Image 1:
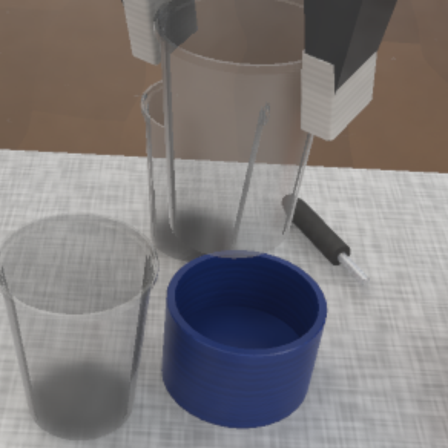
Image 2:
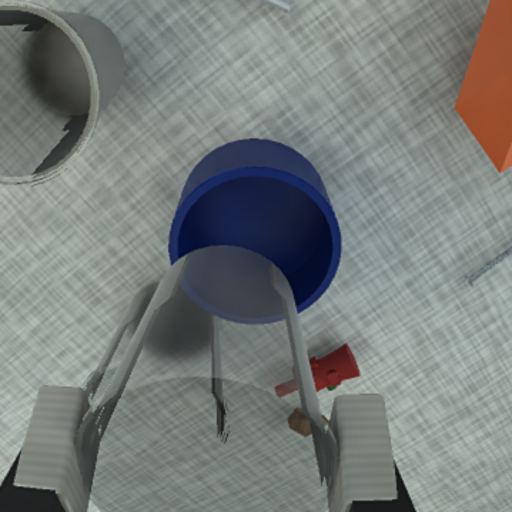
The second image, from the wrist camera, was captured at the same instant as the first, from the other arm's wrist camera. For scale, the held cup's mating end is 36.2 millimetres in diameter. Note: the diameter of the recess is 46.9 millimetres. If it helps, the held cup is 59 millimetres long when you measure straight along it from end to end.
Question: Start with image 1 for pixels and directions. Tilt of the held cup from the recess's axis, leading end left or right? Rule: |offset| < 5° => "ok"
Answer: ok
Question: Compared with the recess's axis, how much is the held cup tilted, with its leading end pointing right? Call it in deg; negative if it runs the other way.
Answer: 1.1
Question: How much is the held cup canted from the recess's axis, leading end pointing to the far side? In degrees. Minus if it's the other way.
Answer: -0.3
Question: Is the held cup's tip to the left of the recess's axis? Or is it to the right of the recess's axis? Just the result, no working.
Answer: left
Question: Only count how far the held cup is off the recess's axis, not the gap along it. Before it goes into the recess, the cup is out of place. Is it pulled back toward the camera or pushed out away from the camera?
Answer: Pushed out
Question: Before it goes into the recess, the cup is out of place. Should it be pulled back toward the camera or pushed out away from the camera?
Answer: Pulled back
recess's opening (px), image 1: x=246, y=298
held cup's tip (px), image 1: x=229, y=221
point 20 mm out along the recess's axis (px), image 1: x=254, y=249
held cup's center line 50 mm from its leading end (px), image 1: x=245, y=59
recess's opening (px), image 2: x=255, y=250
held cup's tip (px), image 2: x=224, y=308
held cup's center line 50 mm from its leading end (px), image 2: x=209, y=442
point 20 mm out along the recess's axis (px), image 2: x=255, y=281
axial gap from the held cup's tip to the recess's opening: 28.4 mm
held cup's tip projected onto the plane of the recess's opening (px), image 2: x=228, y=261
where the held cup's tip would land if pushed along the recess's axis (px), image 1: x=220, y=293
